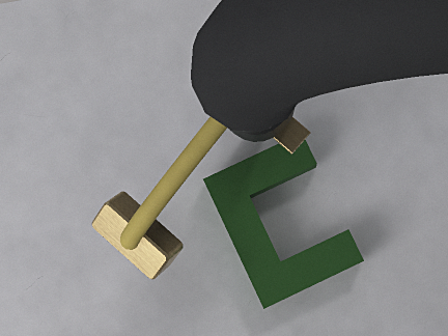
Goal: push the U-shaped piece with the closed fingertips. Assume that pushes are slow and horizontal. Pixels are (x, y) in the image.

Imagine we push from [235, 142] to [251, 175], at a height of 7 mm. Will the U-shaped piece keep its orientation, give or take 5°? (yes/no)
yes
